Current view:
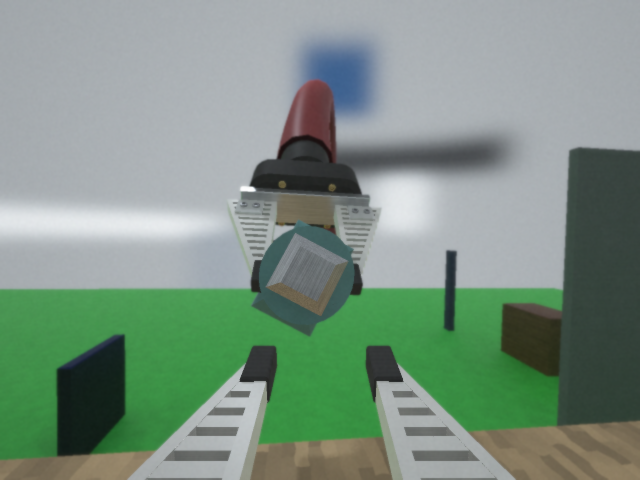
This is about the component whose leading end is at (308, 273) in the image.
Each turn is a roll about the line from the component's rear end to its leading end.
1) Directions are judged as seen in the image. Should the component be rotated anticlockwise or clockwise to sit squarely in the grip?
Anticlockwise
